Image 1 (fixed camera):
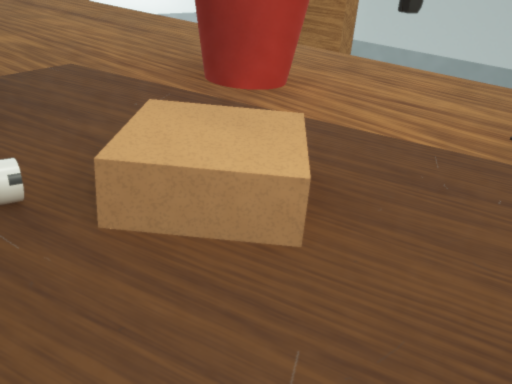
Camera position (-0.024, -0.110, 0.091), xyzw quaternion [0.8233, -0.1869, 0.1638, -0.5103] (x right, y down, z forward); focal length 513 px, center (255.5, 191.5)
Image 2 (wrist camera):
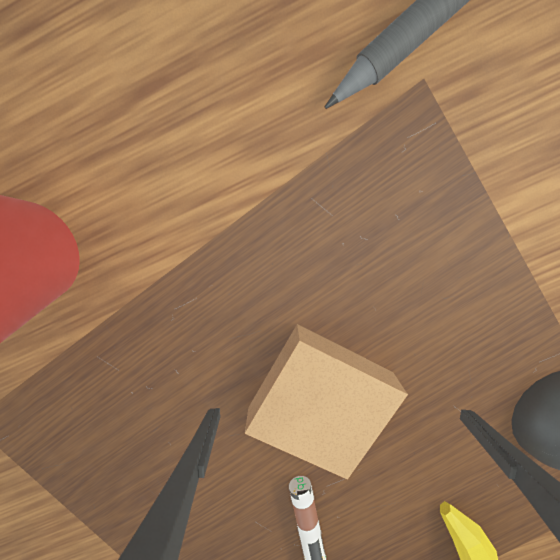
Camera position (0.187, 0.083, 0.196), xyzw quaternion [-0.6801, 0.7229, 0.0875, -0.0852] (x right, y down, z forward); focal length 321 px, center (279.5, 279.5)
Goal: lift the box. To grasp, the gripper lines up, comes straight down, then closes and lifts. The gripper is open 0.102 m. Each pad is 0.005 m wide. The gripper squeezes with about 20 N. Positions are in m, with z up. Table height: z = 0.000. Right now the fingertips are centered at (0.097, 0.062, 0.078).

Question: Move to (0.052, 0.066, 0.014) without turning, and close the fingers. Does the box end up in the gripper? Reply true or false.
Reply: true

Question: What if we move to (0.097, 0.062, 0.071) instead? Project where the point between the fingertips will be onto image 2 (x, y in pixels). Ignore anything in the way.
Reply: (337, 403)

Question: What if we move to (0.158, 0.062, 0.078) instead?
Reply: (337, 273)

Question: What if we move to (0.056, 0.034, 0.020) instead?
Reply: (369, 408)

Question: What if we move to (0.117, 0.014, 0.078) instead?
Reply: (459, 364)
